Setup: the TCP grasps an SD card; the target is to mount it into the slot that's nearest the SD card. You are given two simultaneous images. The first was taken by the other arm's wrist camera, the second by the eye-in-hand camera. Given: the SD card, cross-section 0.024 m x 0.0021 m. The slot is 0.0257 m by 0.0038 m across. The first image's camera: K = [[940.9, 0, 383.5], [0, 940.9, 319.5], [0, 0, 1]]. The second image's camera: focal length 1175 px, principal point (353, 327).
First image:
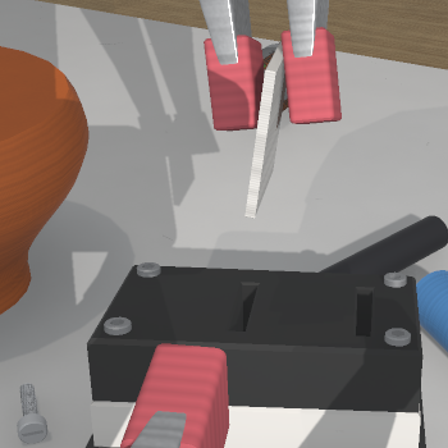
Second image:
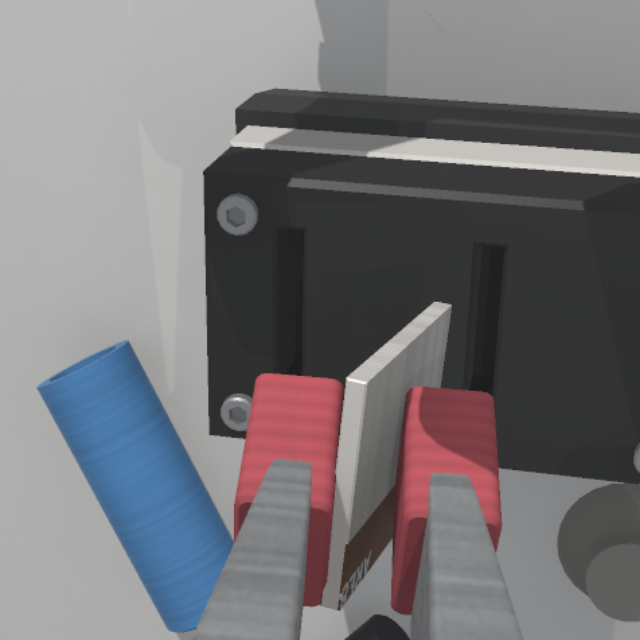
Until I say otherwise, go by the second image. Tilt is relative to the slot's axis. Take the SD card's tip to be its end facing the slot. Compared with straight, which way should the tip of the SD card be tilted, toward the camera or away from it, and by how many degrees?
Toward the camera, 6.0°

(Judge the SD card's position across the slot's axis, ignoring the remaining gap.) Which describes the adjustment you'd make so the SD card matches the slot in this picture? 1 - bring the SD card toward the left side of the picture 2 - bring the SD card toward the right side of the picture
2

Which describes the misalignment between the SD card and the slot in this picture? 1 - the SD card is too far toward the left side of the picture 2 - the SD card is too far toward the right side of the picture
1

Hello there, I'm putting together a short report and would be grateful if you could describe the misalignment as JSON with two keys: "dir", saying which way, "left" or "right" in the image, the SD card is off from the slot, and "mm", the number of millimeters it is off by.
{"dir": "left", "mm": 4.8}

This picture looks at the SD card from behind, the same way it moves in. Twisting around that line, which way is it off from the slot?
Clockwise.

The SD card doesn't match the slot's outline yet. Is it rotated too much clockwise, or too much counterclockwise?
It's rotated too much clockwise.

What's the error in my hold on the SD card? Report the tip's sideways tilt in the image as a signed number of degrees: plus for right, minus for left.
9.8°

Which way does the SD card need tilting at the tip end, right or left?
Left

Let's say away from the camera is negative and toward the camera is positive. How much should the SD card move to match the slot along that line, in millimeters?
-2.4 mm

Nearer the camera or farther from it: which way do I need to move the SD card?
Farther from it.

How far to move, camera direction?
2.4 mm away from the camera.
